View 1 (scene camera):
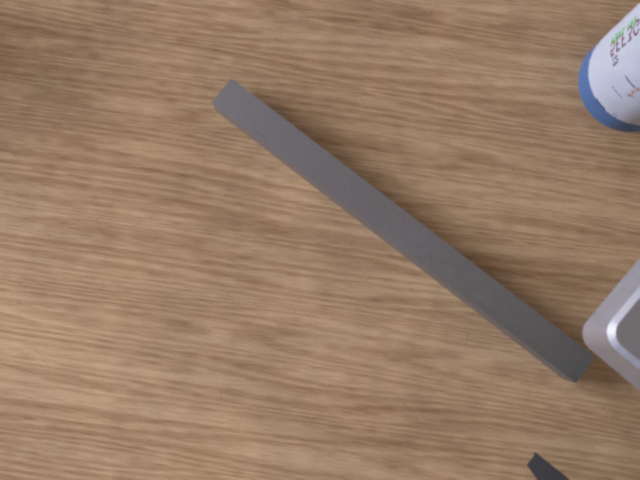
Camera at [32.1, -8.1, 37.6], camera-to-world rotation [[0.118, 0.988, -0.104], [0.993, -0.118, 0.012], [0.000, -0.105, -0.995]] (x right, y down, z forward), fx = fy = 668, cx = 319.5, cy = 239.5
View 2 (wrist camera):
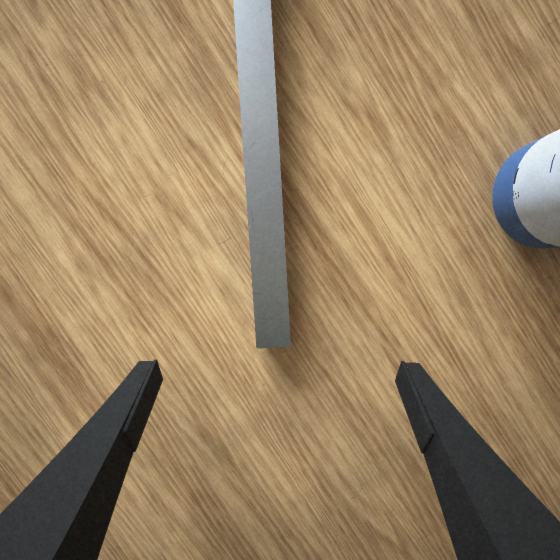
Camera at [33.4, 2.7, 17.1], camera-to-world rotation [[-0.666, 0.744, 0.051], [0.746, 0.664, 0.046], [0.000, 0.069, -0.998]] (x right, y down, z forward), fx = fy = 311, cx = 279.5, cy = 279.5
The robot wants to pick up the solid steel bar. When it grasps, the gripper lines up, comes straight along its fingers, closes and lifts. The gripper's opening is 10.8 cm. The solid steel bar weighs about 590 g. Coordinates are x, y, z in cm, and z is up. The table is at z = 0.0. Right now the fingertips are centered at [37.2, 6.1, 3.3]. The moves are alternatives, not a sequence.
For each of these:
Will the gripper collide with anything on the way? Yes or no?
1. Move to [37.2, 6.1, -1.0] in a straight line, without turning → Yes
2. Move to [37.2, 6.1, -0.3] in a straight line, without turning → Yes
